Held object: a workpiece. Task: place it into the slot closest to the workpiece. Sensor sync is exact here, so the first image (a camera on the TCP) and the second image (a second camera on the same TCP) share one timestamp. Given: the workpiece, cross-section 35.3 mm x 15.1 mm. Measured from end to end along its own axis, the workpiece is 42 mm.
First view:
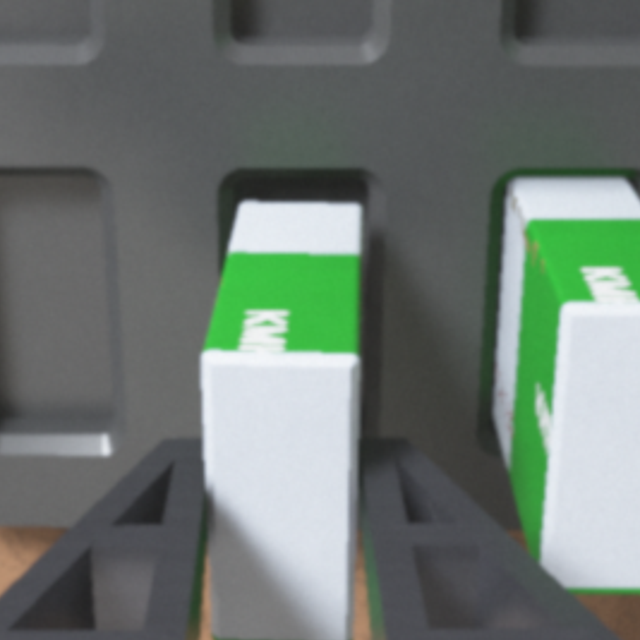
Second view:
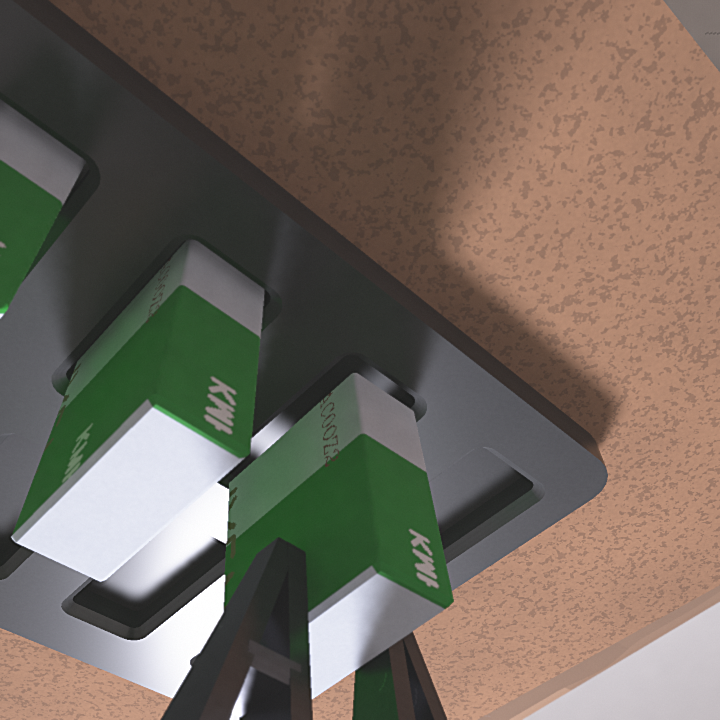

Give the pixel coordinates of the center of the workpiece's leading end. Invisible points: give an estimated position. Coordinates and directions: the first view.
(301, 328)
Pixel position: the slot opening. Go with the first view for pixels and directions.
(301, 318)
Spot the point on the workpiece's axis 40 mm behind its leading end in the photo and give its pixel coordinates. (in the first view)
(282, 503)
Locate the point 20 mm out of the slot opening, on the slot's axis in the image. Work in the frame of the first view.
(299, 390)
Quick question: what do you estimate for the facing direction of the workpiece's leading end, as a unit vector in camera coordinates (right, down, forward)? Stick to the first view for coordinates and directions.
[0.06, -0.40, 0.91]
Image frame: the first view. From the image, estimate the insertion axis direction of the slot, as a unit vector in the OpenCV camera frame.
[0.02, -0.38, 0.92]
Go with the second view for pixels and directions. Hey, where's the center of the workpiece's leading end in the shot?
(319, 446)
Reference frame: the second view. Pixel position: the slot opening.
(316, 442)
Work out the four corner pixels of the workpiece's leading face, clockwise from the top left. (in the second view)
(233, 480), (354, 373), (408, 410), (288, 510)
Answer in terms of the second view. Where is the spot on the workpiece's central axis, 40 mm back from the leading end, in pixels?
(332, 636)
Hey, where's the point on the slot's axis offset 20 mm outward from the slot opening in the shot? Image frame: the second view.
(317, 524)
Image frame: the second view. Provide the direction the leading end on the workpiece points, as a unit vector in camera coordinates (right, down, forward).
[-0.09, -0.61, 0.78]
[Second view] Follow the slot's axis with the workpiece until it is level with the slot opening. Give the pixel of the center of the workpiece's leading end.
(319, 440)
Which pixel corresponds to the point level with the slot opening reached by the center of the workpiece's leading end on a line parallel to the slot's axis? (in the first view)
(301, 323)
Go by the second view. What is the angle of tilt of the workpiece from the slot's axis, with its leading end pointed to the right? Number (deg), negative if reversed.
-3
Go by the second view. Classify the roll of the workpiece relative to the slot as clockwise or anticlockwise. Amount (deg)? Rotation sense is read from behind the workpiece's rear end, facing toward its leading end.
0°
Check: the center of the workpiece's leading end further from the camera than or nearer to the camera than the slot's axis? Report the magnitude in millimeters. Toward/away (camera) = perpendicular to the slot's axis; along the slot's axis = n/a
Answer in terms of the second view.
nearer, 1 mm
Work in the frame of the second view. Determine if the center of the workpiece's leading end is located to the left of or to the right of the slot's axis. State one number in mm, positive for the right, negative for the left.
0
